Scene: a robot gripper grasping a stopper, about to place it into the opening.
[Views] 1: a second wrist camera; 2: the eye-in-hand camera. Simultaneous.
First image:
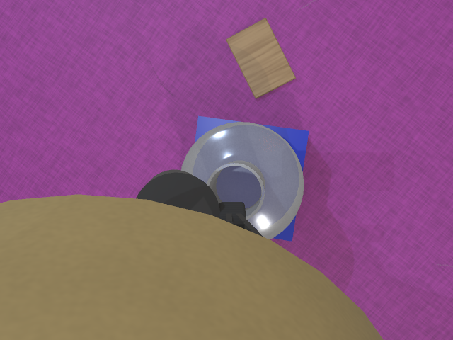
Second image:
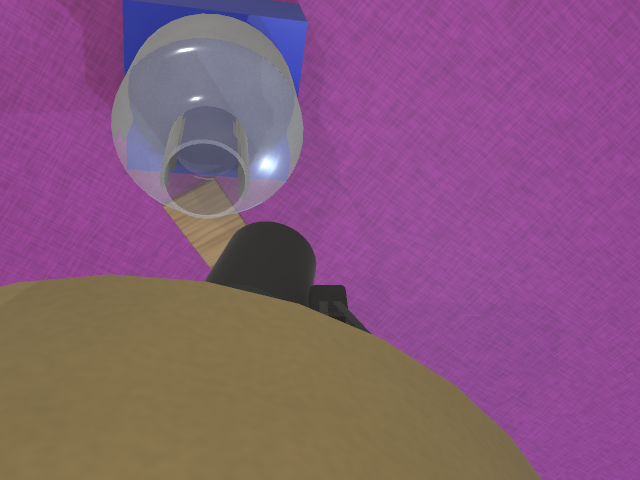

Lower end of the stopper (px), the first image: [174, 201]
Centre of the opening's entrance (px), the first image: [234, 192]
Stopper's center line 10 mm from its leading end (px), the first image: [174, 205]
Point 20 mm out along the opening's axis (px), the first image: [230, 198]
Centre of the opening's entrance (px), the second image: [205, 180]
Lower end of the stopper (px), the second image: [271, 261]
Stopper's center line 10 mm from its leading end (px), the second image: [263, 282]
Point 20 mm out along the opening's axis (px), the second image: [202, 210]
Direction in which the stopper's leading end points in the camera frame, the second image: [0.14, -0.51, 0.85]
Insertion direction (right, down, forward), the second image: [-0.12, -0.52, 0.84]
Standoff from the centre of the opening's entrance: 46.9 mm
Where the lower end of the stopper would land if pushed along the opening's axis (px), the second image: [263, 182]
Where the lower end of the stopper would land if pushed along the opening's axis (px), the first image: [195, 188]
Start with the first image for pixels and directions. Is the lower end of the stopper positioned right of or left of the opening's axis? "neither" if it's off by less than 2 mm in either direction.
Left
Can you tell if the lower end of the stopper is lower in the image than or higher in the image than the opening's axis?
Higher
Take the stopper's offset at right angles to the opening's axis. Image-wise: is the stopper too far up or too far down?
Too far up
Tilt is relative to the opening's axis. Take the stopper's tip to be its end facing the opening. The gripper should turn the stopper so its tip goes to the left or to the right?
So the tip goes to the right.
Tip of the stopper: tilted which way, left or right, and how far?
15° to the left
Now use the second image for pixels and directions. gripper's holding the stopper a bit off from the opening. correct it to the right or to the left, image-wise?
to the left
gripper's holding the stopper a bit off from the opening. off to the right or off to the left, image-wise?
to the right
